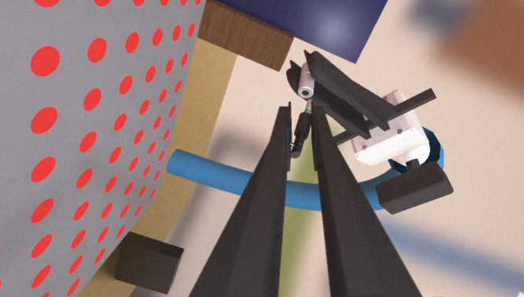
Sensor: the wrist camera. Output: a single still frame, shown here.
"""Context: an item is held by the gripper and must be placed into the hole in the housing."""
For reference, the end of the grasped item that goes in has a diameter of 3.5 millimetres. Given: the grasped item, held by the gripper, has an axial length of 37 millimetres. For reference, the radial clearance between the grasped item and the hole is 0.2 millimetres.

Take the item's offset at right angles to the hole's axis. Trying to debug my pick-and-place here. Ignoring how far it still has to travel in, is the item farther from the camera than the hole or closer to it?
Farther
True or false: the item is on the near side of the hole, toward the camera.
False
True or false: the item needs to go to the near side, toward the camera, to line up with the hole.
True
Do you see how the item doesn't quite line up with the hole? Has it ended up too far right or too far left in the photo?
It's ended up too far right.
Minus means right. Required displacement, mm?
3.3 mm
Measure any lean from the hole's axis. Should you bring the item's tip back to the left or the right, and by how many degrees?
The left, 7°
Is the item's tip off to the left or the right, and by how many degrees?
The right, 7°
